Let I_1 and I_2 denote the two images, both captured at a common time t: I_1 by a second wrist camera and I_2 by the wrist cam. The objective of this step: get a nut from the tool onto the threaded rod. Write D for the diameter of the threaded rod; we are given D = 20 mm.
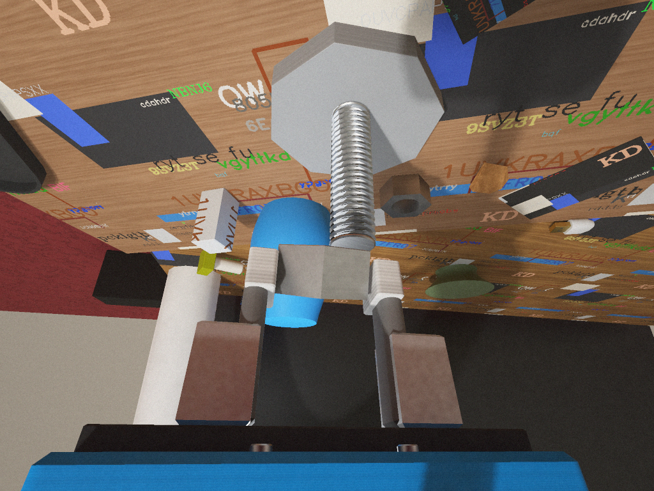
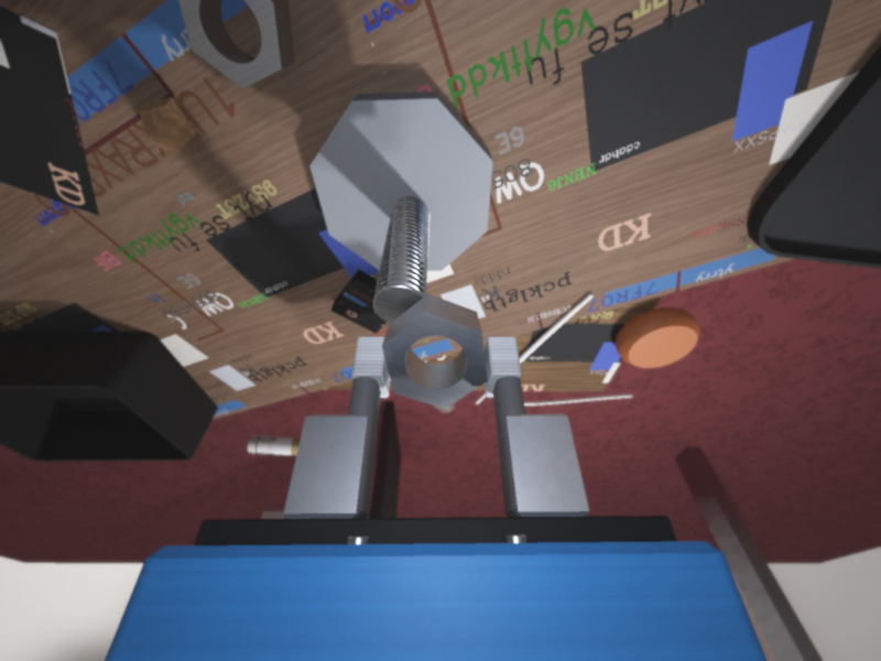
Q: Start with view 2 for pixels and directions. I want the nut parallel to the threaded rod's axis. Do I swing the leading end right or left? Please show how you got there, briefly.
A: Leading end at x=436, y=340
10 mm back along its center line: x=436, y=353
If it were straight, that would be at x=436, y=360
The difference has a component of 1.1 px left
At about 2.86 px/mm, that's 1.1 / 2.86 = 0.4 mm
Its back end leans asin(0.4 / 10) = 2° that way, so its leading end points right
So: left
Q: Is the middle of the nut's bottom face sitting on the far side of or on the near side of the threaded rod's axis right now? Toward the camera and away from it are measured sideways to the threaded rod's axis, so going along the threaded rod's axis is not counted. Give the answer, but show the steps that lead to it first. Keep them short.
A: View 2: leading end at x=436, y=340, threaded rod at x=399, y=307
View 1: leading end at x=324, y=249, threaded rod at x=352, y=246
Let g be the gap along the axis, d the offset away from view 2's camera, and s the offset to the right in view 2
s ≈ 14.5 mm
In view 2 it looks 10.4 mm out along the axis: 0.66 g + 0.75 d - 0.07 s = 10.4
In view 1 it looks 1.0 mm out along the axis: 0.91 g - 0.38 d - 0.14 s = 1.0
Solving: g = 7.1 mm, d = 9.0 mm
So: far side
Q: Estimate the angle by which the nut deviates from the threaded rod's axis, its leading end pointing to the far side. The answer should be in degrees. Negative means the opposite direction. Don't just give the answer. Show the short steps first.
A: If it were straight, the nut would be seen about 47° from end-on
It's seen about 27° from end-on
Its back end leans 47 - 27 = 20° to the near side, so its leading end points to the far side
So: 20
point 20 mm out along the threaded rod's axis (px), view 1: x=353, y=292
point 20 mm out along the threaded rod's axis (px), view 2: x=394, y=347
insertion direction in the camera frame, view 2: [0.00, -0.71, 0.71]
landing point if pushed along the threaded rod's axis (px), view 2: x=436, y=326
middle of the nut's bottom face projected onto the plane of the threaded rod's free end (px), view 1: x=324, y=232
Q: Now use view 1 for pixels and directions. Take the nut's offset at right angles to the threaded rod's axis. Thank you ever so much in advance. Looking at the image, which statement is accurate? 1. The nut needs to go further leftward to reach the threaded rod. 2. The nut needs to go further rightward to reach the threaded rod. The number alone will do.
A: 2
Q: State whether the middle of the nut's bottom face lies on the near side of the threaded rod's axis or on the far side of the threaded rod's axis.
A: near side
